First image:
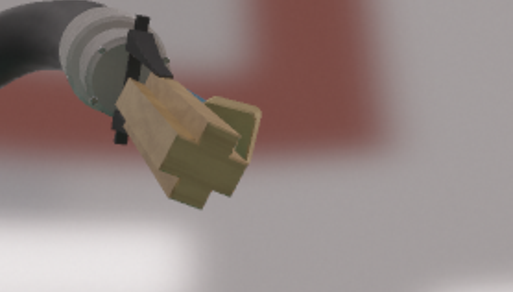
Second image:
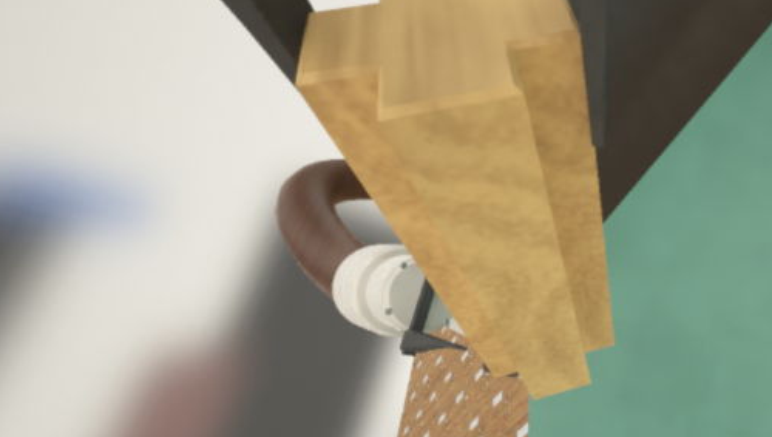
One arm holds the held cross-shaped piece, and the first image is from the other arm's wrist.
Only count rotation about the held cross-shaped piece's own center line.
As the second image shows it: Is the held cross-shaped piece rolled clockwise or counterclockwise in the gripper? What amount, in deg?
Counterclockwise, 17.1°

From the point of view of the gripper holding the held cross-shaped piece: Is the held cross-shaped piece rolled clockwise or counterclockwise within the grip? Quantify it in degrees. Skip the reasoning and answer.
Counterclockwise, 17.1°

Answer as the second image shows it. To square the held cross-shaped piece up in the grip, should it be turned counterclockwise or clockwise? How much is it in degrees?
Clockwise, 17.1°

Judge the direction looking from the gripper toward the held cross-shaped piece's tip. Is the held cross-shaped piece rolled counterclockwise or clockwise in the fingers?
Counterclockwise
